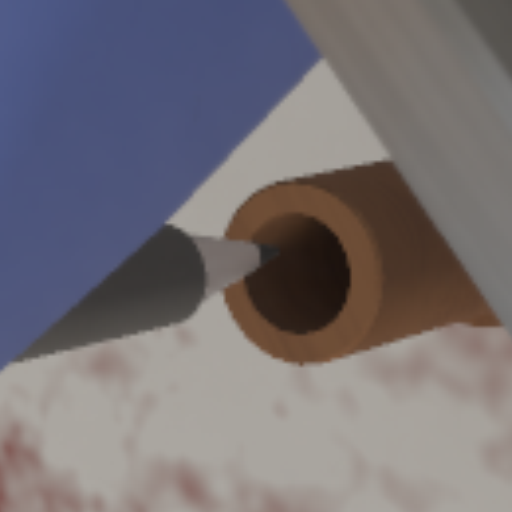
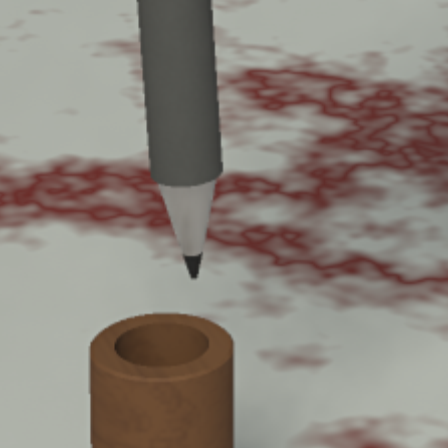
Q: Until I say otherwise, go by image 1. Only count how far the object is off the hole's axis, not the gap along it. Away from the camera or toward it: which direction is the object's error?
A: Toward the camera.

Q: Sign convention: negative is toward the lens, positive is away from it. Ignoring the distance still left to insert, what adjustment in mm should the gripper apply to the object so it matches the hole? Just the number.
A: 4

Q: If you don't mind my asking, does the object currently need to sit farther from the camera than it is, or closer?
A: farther

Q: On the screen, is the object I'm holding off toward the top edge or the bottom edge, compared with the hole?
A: top

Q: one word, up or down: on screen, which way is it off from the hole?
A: up

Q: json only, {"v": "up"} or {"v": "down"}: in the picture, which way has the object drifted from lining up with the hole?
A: {"v": "up"}

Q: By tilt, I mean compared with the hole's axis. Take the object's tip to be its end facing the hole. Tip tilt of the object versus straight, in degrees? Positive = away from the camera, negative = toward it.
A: -3°

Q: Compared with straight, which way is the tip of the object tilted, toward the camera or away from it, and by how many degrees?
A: Toward the camera, 3°

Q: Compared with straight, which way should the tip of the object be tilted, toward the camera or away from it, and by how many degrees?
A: Away from the camera, 3°
